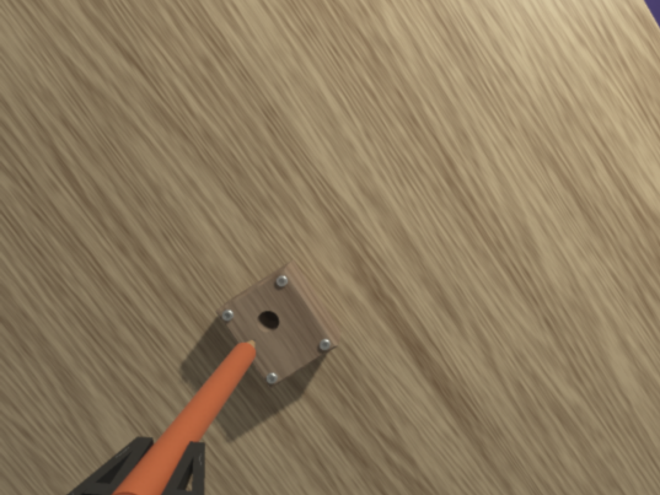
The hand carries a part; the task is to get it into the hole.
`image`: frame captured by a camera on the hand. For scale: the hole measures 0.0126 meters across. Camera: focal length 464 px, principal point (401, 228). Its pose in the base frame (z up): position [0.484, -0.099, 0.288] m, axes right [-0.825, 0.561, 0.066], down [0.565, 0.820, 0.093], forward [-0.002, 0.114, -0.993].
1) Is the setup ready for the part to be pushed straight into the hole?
Yes. It's lined up and straight, so push it straight in.

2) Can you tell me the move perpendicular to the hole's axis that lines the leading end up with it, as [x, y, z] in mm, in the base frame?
[0.0, 0.0, 0.0]

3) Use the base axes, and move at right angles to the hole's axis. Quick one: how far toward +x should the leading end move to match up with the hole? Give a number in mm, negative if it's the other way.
0.0

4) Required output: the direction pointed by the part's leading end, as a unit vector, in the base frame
[0.00, 0.00, -1.00]
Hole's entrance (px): (268, 321)
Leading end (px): (254, 340)
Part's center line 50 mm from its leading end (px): (222, 383)
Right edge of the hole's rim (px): (279, 321)
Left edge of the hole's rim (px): (256, 321)
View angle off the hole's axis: 20 deg
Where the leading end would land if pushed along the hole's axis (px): (268, 321)
